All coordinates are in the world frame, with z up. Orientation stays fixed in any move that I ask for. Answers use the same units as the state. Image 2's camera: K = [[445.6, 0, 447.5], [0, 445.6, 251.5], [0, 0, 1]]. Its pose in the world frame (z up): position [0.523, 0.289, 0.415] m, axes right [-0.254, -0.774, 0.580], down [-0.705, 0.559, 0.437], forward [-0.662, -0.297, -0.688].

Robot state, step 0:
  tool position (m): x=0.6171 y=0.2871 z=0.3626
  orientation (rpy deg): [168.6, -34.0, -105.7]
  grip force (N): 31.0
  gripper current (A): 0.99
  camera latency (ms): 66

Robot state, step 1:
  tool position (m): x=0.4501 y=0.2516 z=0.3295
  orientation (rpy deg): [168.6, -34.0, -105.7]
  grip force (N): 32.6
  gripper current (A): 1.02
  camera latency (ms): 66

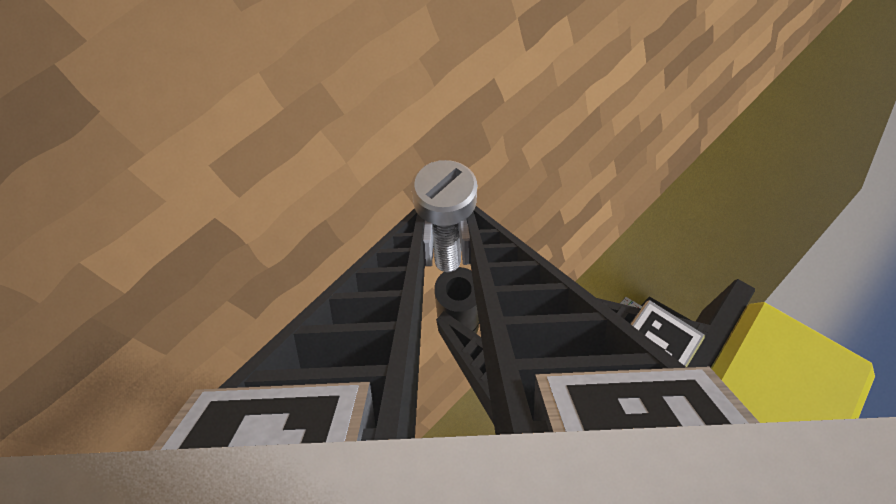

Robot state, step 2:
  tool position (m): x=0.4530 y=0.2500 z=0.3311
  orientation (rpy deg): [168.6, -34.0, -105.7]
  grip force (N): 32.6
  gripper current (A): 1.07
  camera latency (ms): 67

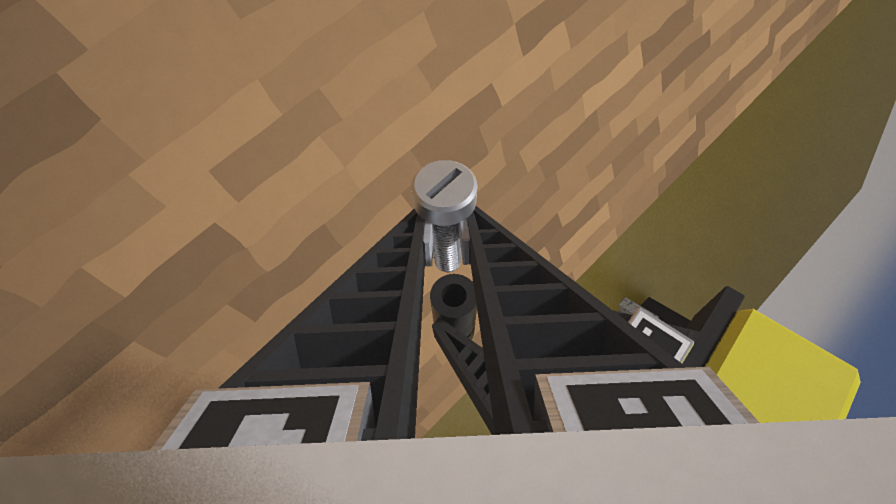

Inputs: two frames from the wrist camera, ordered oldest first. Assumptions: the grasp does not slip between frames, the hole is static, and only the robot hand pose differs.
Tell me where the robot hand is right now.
x=0.4530 y=0.2500 z=0.3311
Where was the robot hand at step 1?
x=0.4501 y=0.2516 z=0.3295
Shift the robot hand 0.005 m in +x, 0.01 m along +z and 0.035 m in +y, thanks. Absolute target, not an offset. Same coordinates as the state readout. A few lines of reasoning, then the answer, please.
Now at x=0.4530 y=0.2500 z=0.3311
Move by x=0.0050 y=0.0350 z=0.0100
x: 0.4530 + 0.0050 = 0.4580
y: 0.2500 + 0.0350 = 0.2850
z: 0.3311 + 0.0100 = 0.3411
Answer: x=0.4580 y=0.2850 z=0.3411
